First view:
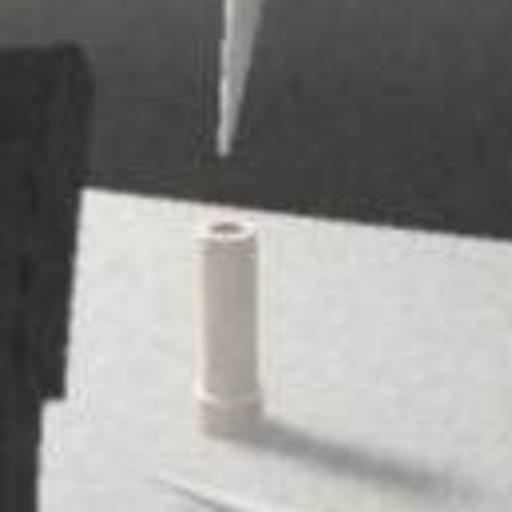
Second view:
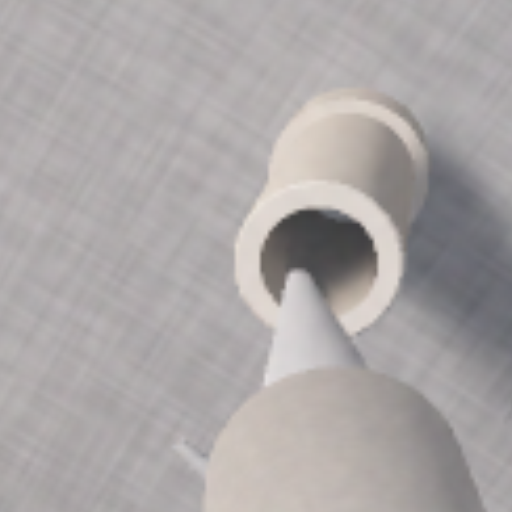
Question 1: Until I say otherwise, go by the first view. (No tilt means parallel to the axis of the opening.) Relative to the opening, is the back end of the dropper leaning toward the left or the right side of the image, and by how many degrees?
Toward the right side, 7 degrees

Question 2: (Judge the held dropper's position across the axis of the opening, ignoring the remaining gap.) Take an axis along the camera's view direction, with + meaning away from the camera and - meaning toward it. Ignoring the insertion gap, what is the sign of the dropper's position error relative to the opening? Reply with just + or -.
+
